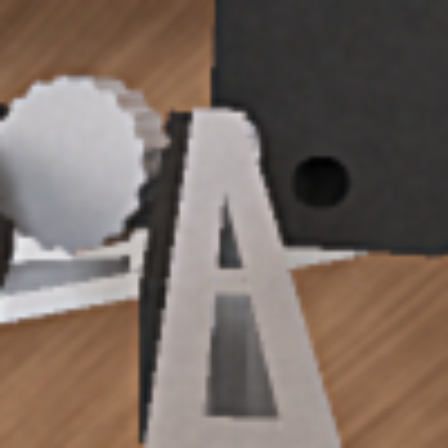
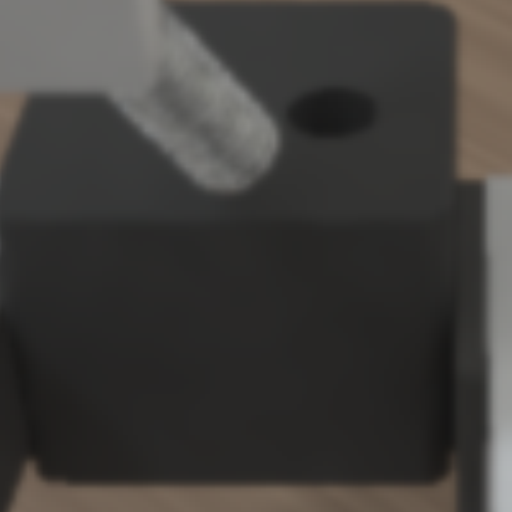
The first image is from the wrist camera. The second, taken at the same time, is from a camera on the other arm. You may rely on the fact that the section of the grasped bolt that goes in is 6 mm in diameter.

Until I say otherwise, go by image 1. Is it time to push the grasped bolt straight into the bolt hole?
Not yet. Tilt the grasped bolt's back end 21° right and 24° away from the camera, pivoting on its leading end. Move the grasped bolt 9.0 mm right and 5.7 mm away from the camera. Then guide it straight in.
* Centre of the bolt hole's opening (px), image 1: (320,182)
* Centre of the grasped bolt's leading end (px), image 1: (234,145)
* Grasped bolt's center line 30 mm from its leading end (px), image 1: (97,161)
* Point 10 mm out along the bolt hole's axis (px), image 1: (322,231)
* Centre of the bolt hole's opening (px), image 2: (332,112)
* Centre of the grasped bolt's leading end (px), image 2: (236,152)
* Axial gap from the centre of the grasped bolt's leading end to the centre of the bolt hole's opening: 3.1 mm
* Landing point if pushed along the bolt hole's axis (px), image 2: (239,192)
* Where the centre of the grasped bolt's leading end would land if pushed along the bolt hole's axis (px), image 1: (235,131)
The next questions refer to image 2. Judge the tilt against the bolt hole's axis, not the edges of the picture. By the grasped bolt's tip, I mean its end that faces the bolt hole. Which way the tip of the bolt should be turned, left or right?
It should be turned to the left.
